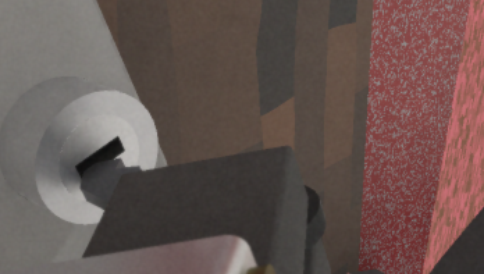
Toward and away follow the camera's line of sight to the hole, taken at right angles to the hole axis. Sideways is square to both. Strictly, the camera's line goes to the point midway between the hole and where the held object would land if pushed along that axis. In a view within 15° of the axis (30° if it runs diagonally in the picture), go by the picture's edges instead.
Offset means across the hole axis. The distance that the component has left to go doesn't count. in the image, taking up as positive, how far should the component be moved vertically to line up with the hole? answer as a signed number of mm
+2.6 mm
